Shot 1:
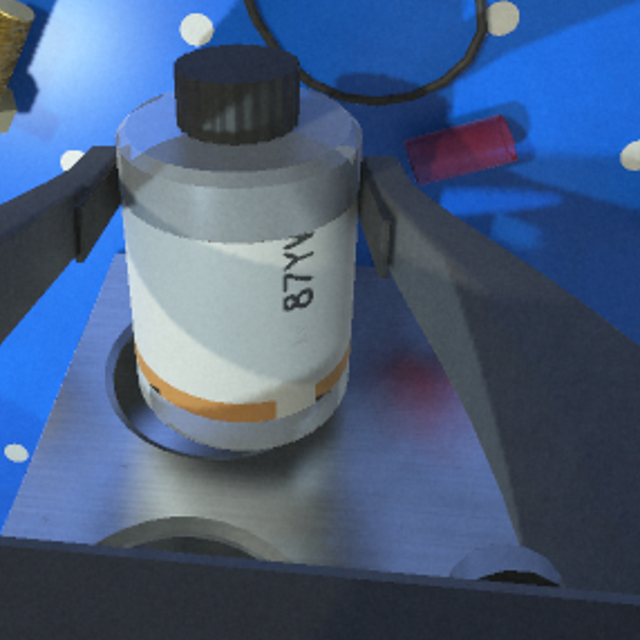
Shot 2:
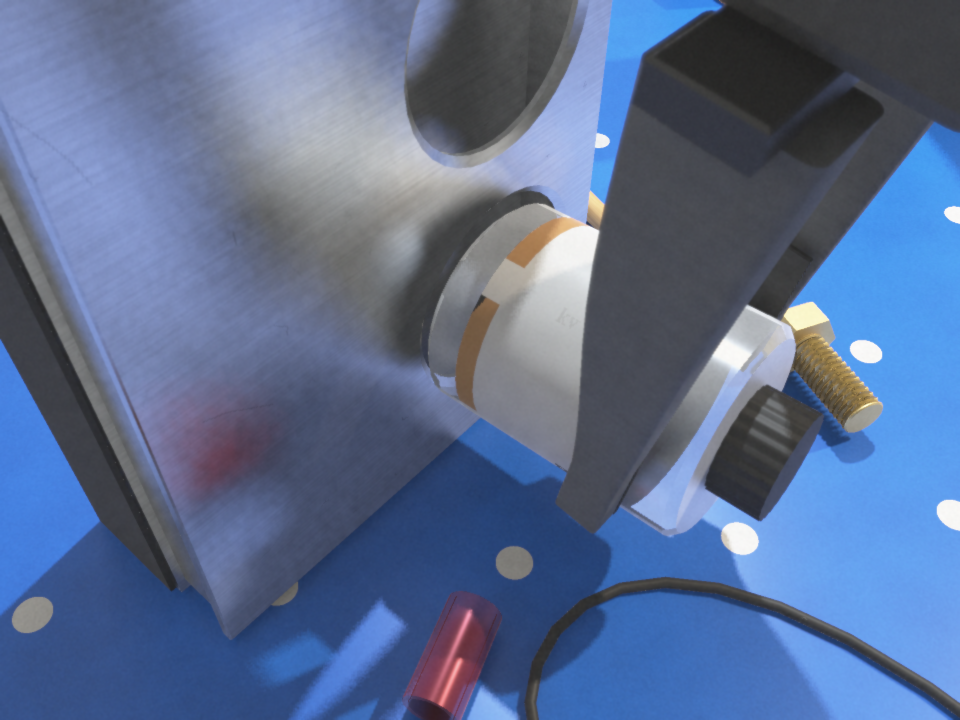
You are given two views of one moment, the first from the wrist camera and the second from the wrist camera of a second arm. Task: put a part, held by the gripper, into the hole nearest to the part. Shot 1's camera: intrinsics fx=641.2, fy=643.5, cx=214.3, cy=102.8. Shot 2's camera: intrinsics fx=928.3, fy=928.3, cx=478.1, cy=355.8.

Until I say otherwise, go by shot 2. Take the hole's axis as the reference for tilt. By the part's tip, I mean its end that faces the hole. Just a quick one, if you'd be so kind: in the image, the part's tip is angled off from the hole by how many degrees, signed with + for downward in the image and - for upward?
+2°
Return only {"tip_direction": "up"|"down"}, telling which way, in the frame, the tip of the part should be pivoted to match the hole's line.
{"tip_direction": "up"}
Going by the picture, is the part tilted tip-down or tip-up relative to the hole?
tip-down
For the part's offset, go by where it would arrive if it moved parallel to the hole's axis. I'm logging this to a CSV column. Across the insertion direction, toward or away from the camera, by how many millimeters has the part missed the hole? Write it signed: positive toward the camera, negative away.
8
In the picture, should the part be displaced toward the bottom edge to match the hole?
No
